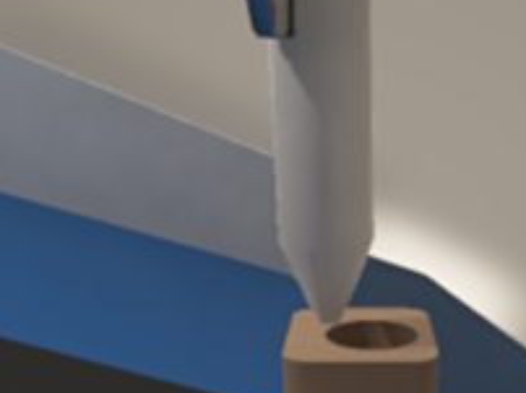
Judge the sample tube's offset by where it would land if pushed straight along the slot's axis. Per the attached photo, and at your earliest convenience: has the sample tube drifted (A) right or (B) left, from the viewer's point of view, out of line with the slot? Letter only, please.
B
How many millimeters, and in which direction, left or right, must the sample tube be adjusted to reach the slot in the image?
10 mm, right
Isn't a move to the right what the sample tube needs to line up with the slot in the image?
Yes
